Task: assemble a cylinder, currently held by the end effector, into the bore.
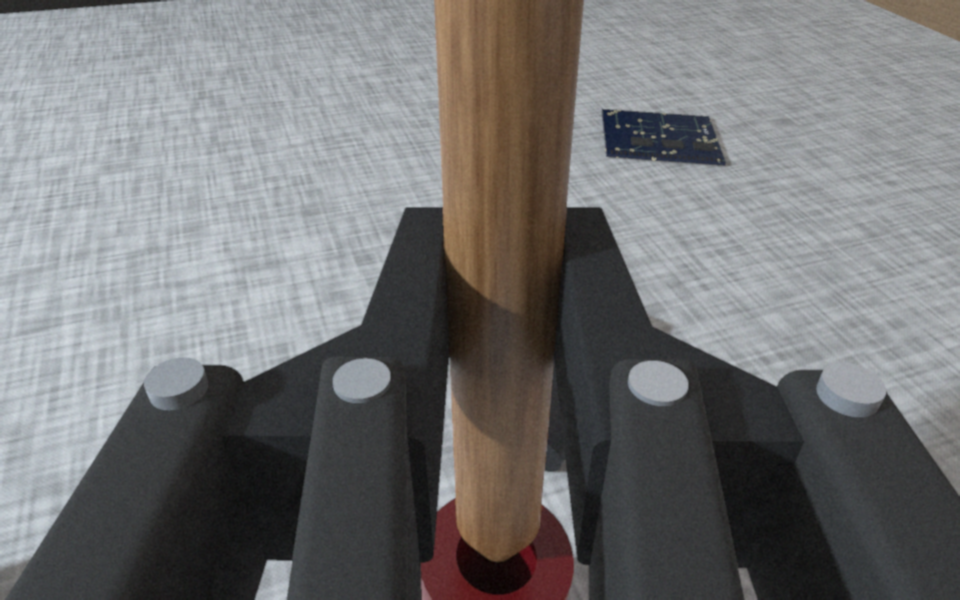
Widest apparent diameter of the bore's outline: 82 px
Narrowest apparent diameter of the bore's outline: 75 px
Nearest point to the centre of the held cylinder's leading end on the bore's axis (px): (497, 544)
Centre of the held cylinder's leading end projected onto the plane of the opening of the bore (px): (496, 556)
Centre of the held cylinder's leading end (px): (497, 545)

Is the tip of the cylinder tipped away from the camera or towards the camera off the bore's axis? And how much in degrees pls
3° towards

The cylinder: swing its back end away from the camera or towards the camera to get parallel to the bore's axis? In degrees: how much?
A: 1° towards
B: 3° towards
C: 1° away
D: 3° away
B
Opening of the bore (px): (496, 555)
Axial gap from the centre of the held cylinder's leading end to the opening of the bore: 0.0034 m

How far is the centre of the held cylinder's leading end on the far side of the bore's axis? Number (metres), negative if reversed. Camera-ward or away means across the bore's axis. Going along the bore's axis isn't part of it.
-0.0002
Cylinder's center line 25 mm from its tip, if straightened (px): (507, 454)
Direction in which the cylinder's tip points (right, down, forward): [0.01, 0.79, 0.61]

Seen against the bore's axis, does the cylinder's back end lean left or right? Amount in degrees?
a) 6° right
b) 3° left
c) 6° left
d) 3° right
b

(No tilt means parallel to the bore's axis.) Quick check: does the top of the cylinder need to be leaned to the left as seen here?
No.
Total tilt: 4°
